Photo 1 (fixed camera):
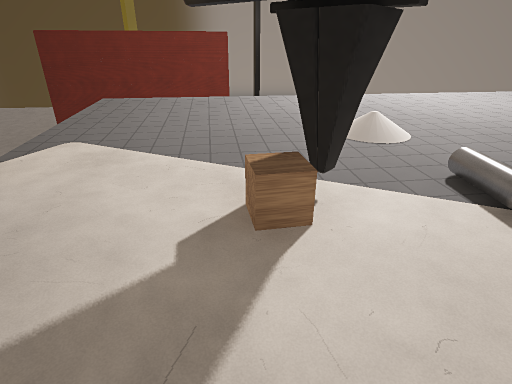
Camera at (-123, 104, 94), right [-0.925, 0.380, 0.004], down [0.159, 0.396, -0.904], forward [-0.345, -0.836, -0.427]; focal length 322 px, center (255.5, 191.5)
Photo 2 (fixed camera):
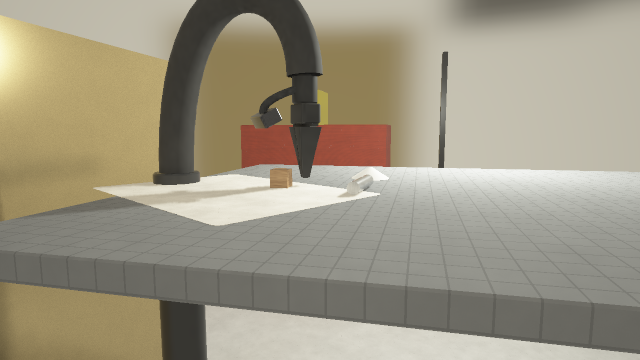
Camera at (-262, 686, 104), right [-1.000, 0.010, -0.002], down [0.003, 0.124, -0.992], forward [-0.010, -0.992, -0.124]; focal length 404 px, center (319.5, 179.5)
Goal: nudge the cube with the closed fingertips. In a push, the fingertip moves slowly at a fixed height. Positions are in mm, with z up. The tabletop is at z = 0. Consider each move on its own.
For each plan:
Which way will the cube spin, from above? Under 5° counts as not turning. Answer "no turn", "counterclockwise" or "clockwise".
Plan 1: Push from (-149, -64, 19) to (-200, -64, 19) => clockwise
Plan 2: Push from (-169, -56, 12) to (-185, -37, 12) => counterclockwise
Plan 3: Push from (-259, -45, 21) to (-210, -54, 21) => counterclockwise
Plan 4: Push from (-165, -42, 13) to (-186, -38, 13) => counterclockwise
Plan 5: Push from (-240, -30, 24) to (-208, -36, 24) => clockwise
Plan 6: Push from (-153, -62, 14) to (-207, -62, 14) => clockwise
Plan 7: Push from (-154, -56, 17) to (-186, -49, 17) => no turn
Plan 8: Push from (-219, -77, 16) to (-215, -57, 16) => clockwise
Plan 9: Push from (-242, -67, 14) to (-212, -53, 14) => counterclockwise
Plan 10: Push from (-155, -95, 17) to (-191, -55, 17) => clockwise
